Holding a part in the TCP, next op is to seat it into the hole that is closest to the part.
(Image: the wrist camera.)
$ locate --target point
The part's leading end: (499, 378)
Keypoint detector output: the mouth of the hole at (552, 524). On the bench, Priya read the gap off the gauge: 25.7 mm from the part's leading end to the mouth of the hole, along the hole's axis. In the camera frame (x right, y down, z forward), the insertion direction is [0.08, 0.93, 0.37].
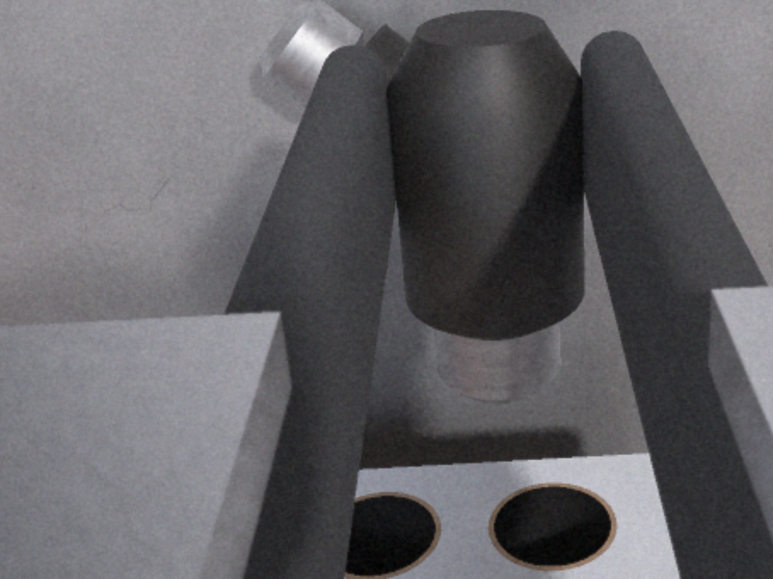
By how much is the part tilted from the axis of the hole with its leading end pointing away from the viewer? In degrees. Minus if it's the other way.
2
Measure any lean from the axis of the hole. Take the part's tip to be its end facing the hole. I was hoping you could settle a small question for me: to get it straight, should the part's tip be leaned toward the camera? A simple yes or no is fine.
Yes
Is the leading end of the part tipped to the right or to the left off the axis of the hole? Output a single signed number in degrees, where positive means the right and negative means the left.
-1
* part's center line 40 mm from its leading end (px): (485, 102)
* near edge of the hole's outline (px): (556, 566)
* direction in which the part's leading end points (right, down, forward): [0.05, 0.91, 0.40]
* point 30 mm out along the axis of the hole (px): (540, 346)
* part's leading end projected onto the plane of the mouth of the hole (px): (511, 529)
